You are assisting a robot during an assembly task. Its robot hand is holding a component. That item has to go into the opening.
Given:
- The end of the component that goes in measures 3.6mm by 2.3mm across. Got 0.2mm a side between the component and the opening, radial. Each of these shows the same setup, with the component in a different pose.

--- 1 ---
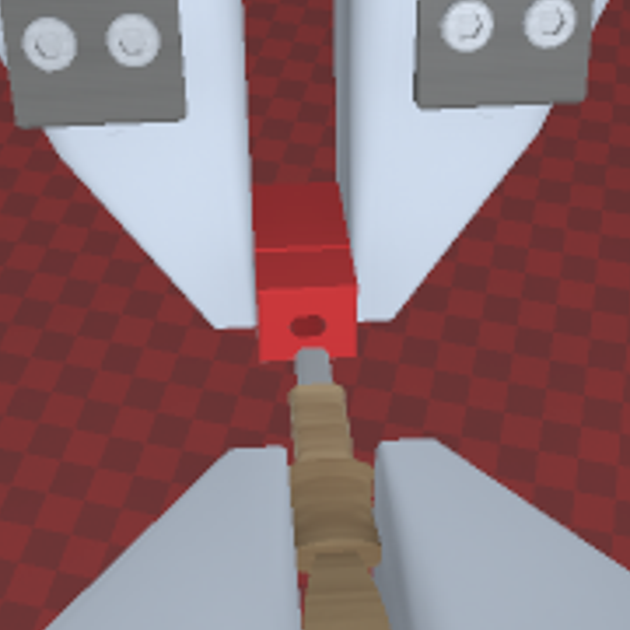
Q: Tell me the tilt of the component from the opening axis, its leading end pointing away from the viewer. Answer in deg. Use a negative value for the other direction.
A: 0
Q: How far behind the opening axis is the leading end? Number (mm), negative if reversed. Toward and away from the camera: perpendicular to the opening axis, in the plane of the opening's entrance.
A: 0.0
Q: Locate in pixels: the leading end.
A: (311, 356)
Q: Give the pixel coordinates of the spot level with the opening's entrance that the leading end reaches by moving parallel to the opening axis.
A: (308, 326)
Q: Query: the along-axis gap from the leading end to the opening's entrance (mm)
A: 5.3 mm

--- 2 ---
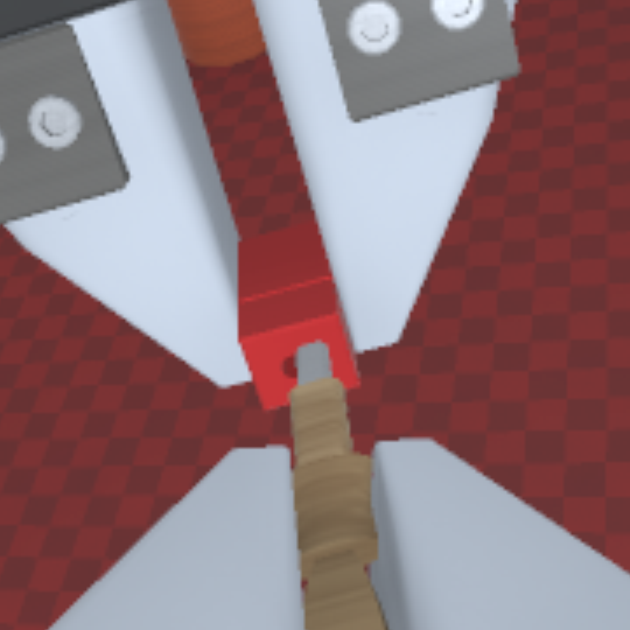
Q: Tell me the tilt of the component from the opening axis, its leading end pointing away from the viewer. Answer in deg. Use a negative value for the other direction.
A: -7
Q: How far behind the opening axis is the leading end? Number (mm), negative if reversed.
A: -1.7
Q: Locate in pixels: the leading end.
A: (311, 351)
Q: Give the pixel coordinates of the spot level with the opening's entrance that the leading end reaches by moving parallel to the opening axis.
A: (311, 350)
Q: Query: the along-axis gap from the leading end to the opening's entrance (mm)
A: 0.3 mm

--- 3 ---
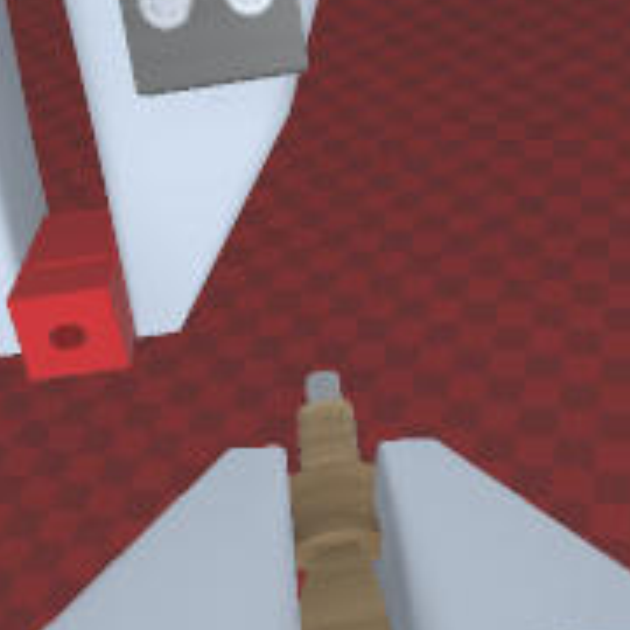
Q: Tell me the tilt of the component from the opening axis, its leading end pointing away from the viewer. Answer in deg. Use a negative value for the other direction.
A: 0
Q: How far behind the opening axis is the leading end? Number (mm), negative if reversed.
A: 2.0
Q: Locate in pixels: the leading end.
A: (322, 380)
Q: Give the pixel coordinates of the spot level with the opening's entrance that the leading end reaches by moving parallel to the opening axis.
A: (322, 379)
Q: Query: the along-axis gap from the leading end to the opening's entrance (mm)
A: 0.2 mm

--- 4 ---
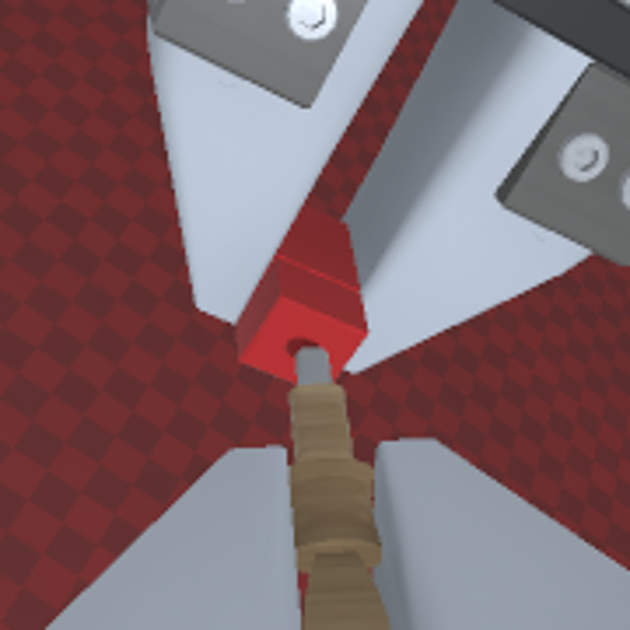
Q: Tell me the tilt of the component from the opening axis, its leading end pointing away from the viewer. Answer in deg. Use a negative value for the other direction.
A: 0
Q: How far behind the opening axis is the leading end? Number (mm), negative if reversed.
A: -1.0
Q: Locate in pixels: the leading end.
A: (311, 356)
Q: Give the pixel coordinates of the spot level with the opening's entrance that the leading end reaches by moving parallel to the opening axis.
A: (309, 341)
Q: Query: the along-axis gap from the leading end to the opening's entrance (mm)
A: 2.7 mm

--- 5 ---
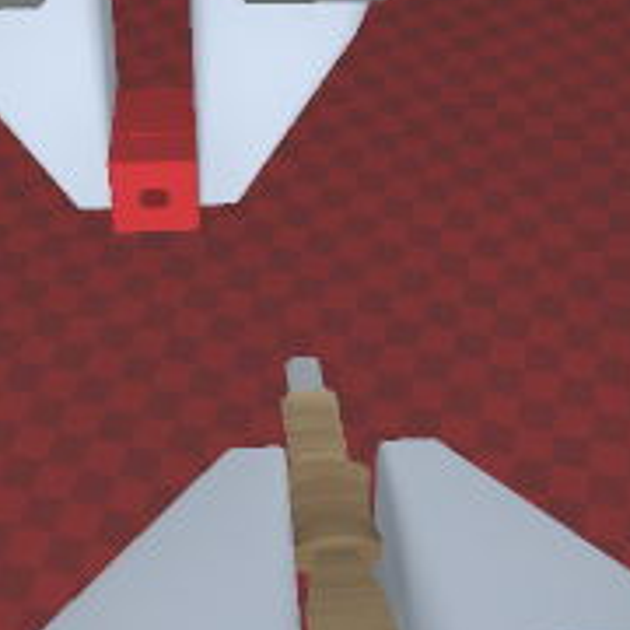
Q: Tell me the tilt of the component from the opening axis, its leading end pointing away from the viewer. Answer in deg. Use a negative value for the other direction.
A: 2
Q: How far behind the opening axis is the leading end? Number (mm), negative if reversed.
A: 4.6
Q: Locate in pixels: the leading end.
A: (302, 365)
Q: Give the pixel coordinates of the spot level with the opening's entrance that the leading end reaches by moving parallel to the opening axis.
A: (282, 225)
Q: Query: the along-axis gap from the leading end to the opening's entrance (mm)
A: 30.0 mm
